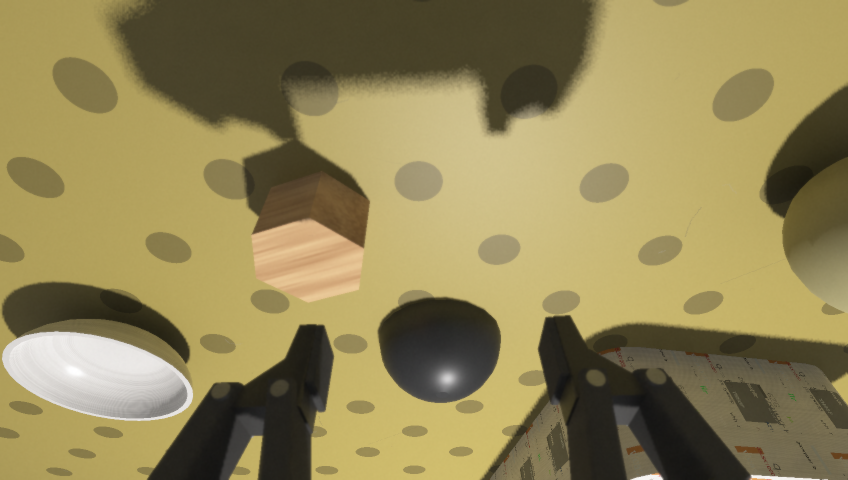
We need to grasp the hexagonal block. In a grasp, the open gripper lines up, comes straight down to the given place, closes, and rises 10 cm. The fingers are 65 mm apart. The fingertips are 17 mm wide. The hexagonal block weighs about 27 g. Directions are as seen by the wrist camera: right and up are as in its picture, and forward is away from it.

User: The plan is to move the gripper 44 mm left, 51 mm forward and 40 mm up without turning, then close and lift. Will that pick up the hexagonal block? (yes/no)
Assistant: yes

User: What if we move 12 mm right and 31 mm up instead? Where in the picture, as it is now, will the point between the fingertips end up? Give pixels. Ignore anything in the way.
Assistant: (473, 235)

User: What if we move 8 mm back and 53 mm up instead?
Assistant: (435, 158)

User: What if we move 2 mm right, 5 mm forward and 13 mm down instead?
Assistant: (441, 374)

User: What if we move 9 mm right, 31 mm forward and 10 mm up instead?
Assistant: (457, 290)
